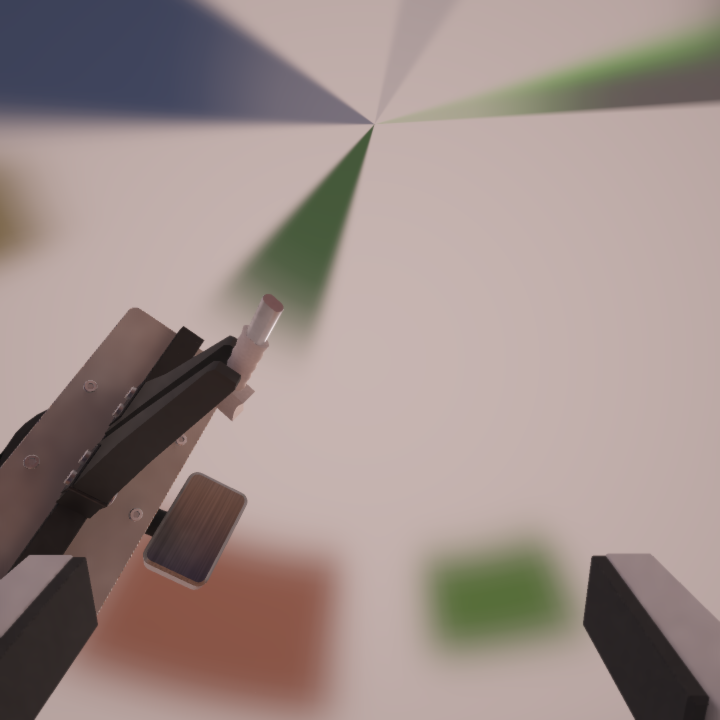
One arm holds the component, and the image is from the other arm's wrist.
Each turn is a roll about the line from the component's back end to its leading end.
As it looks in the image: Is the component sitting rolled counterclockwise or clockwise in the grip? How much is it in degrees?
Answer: 16° clockwise
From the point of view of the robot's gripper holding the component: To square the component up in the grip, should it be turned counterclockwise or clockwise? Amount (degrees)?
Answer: 16° clockwise
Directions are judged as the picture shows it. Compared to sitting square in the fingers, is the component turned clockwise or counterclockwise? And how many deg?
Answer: 16° clockwise
